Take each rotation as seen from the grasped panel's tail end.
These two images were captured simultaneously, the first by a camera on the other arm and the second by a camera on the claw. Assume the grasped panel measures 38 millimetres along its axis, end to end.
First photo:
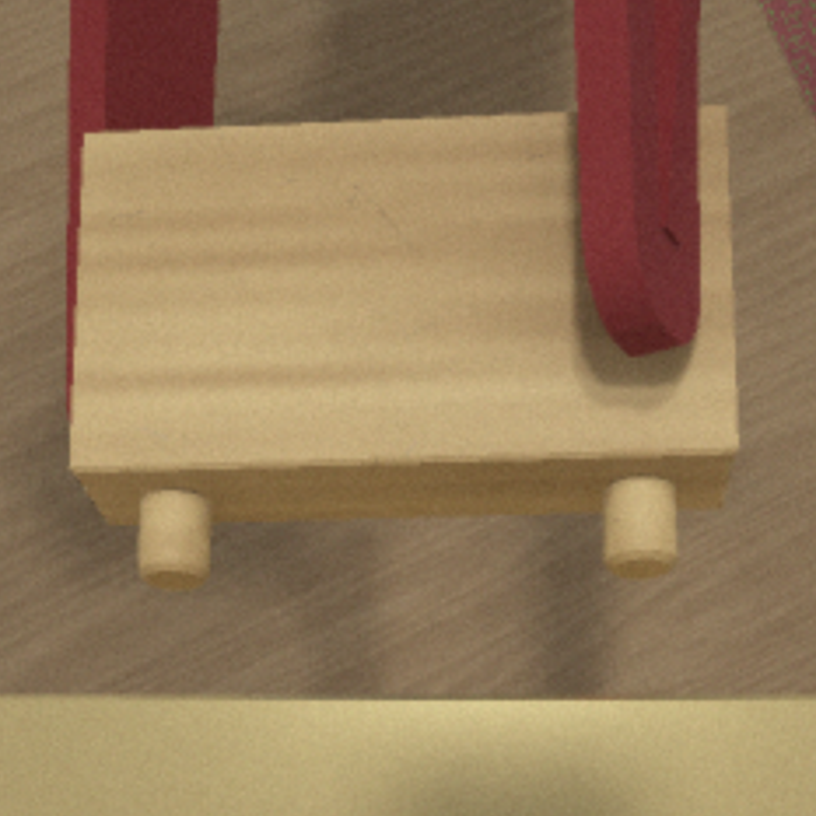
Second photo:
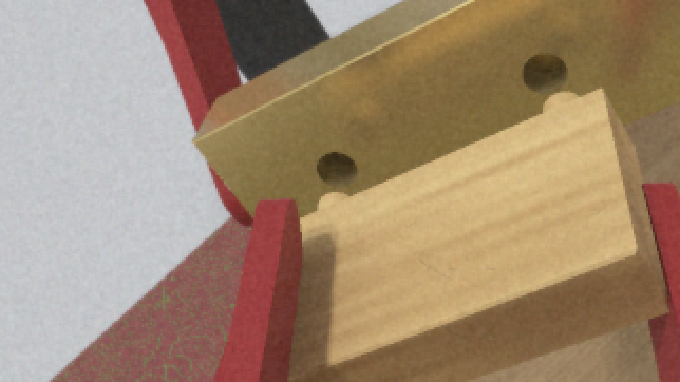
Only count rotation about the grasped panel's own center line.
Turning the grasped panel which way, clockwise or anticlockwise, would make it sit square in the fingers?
clockwise

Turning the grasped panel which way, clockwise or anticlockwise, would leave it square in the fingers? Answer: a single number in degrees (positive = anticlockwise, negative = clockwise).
-26.3
